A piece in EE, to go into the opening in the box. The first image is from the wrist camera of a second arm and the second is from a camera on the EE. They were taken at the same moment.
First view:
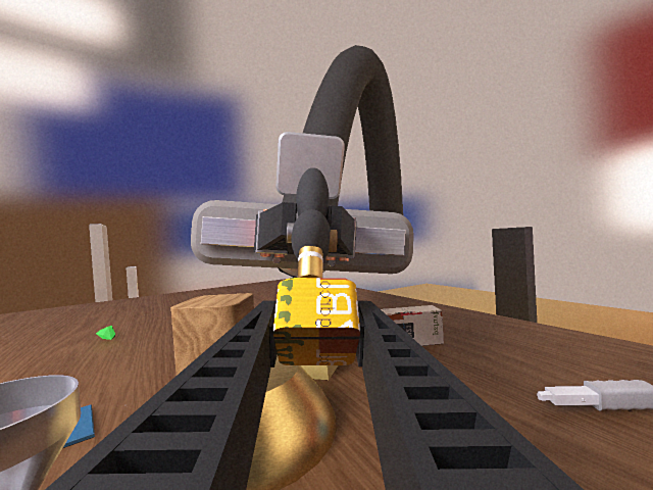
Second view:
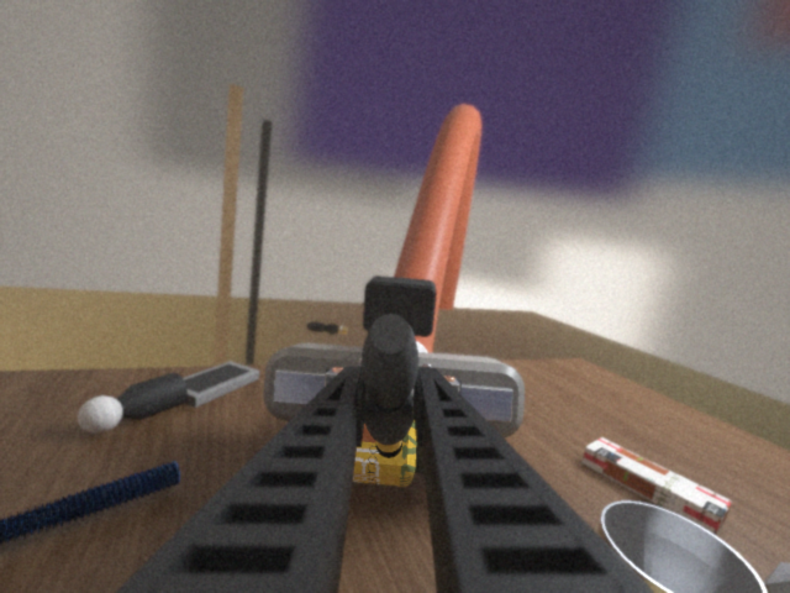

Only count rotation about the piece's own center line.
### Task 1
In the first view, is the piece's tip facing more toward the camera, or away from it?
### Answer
Toward
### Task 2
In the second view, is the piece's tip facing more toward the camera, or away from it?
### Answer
Away
